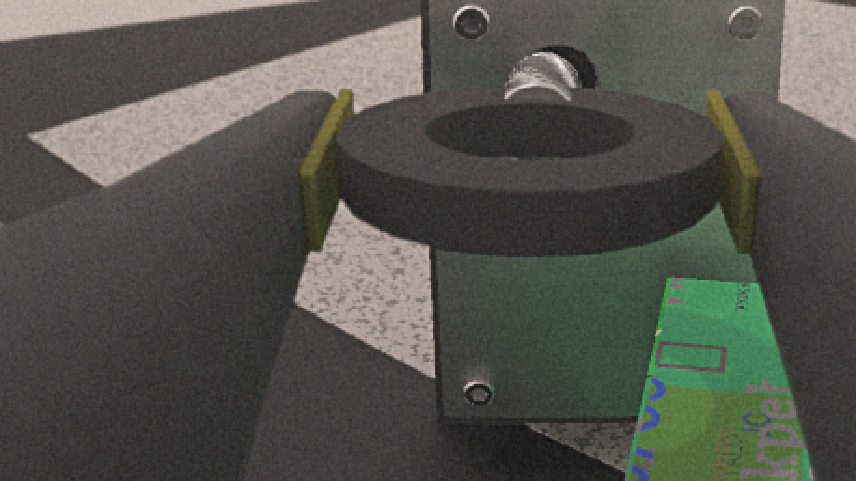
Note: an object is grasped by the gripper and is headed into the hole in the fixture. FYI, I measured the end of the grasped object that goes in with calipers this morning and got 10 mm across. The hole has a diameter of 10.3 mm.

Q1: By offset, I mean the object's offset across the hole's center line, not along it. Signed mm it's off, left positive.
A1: 1.8 mm

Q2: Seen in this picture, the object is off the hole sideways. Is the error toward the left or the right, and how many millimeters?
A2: Toward the left, 1.8 mm

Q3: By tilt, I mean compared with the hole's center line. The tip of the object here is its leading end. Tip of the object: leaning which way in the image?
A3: Right

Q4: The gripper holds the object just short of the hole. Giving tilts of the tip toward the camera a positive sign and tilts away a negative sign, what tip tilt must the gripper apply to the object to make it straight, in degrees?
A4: +7°
